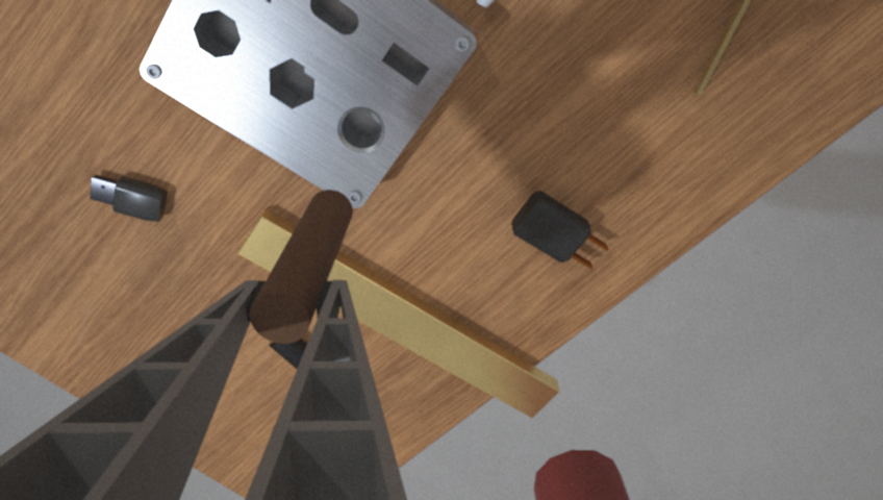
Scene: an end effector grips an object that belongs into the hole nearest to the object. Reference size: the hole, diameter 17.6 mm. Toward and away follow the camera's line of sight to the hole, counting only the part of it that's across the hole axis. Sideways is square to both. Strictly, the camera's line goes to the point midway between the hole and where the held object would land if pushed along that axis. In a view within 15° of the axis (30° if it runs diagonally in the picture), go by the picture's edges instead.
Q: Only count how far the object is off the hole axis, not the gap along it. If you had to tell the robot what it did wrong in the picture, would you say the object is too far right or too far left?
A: I'd say it's too far left.
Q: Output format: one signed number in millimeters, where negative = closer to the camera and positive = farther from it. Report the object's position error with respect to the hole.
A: 6.1
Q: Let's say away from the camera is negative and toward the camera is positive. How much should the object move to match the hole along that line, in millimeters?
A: +6.1 mm
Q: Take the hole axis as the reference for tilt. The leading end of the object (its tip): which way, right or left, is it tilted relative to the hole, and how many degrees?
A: Right, 3.2°
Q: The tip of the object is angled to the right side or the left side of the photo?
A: It is angled to the right side.
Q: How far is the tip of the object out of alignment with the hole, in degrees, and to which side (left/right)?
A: 3.2 degrees, right
